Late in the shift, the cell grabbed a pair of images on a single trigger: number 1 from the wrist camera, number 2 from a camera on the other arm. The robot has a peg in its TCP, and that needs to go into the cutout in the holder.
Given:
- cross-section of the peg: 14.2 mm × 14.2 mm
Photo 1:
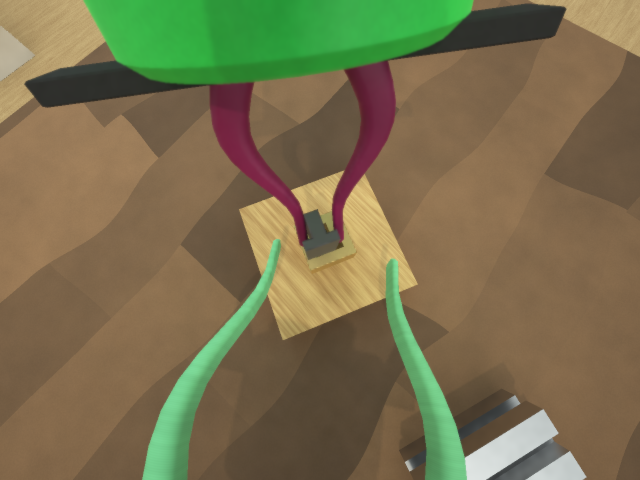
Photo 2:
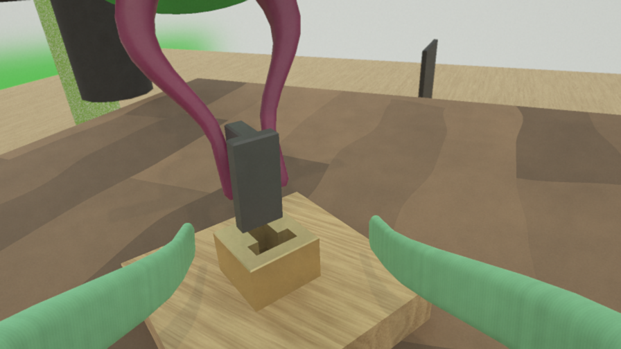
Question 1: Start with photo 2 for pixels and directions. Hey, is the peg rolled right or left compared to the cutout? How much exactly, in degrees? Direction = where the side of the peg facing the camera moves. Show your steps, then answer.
Across its leading end, its midline runs from (234, 222) to (269, 208)
Matched to the cutout, that would run from (234, 223) to (269, 208)
So it's rolled about 1° left
So: 1° left
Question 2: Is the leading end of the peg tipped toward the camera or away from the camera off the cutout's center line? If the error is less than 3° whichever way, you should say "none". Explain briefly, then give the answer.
Leading end at (252, 215)
30 mm back along its center line: (244, 129)
If it were straight, that would be at (240, 128)
The difference has a component of 1.6 px toward the camera
At about 1.25 px/mm, that's 1.6 / 1.25 = 1.3 mm
Its back end leans asin(1.3 / 30) = 2° that way, so its leading end points away from the camera
So: none
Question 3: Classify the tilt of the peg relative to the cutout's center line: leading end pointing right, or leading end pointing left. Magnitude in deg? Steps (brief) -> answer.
Leading end at (252, 215)
30 mm back along its center line: (244, 129)
If it were straight, that would be at (240, 128)
The difference has a component of 3.5 px right
At about 3.55 px/mm, that's 3.5 / 3.55 = 1.0 mm
Its back end leans asin(1.0 / 30) = 2° that way, so its leading end points left
So: 2° left
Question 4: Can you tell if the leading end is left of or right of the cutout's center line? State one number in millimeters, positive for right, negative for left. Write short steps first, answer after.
Leading end at (252, 215), cutout at (265, 234)
Gap along the axis ≈ 11.6 mm
Pushed straight in, it lands at (256, 244)
Its miss has a component of 9.9 px left
Scale that way ≈ 2.96 px/mm
Offset = 9.9 / 2.96 = 3.3 mm
So: -3.3
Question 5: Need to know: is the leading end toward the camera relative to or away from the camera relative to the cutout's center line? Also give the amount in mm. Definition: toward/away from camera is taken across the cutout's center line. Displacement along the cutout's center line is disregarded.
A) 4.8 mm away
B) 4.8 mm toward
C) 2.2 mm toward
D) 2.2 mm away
B
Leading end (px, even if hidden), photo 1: (316, 241)
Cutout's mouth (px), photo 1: (324, 238)
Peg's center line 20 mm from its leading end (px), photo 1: (316, 233)
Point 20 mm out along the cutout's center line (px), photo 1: (324, 228)
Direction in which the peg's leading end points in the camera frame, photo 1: [-0.01, 0.20, 0.98]
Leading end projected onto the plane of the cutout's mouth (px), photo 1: (317, 246)
